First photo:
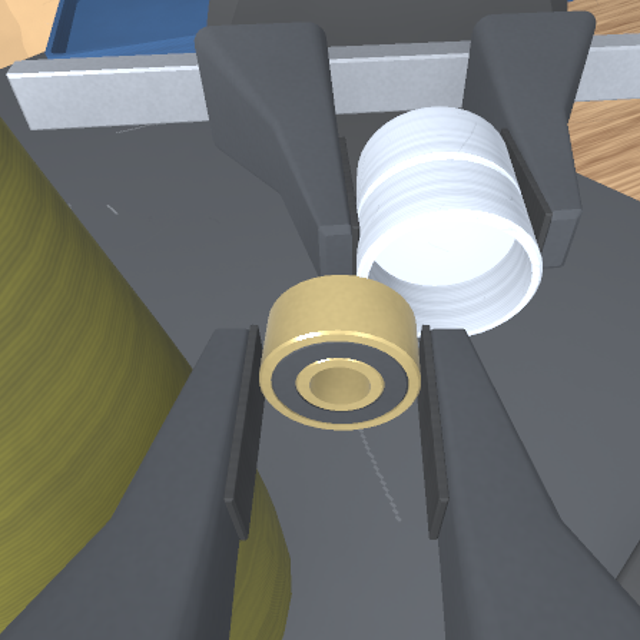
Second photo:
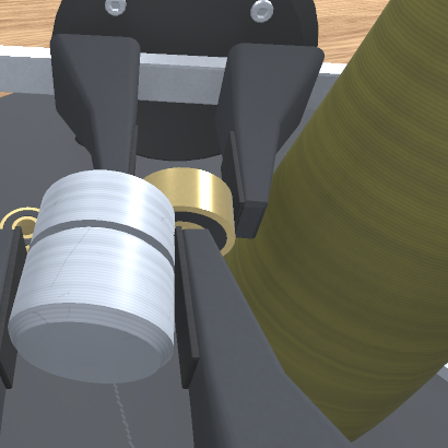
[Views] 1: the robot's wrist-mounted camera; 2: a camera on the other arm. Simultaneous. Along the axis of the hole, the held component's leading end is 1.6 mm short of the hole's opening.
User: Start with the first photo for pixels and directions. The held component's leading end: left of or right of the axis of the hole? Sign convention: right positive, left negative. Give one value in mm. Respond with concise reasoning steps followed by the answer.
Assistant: Leading end at [342, 328], hole at [448, 283]
Gap along the axis ≈ 1.6 mm
Pushed straight in, it lands at [342, 319]
Its miss has a component of 108.3 px left
Scale that way ≈ 7.97 px/mm
Offset = 108.3 / 7.97 = 13.6 mm
=> -13.6
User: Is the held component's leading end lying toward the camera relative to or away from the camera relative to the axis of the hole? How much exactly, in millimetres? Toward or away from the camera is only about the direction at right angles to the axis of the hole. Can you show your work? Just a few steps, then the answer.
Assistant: The first photo: leading end at [342, 328], hole at [448, 283]
The second photo: leading end at [180, 238], hole at [107, 215]
Let g be the gap along the axis, d the offset away from the first photo's camera, and s the offset to the right in the first photo
s ≈ -13.6 mm
In the first photo it looks 3.8 mm out along the axis: 0.73 g + 0.68 d + 0.09 s = 3.8
In the second photo it looks -2.3 mm out along the axis: 0.78 g - 0.63 d = -2.3
Solving: g = 1.6 mm, d = 5.7 mm
=> 5.7 mm away
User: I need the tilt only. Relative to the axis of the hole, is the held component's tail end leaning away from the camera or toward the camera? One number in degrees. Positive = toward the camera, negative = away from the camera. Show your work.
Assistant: If it were straight, the held component would be seen about 51° from end-on
It's seen about 48° from end-on
Its tail end leans 51 - 48 = 3° toward the camera, so its leading end points away from the camera
=> +3
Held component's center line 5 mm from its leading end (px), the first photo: [340, 359]
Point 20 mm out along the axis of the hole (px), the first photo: [471, 432]
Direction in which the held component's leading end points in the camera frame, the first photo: [0.01, -0.67, 0.75]
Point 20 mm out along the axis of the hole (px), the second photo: [118, 137]
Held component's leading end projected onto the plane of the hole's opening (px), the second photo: [180, 245]
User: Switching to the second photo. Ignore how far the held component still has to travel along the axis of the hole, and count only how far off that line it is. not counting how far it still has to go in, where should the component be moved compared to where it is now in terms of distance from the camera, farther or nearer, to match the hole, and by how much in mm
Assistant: nearer, 7.0 mm
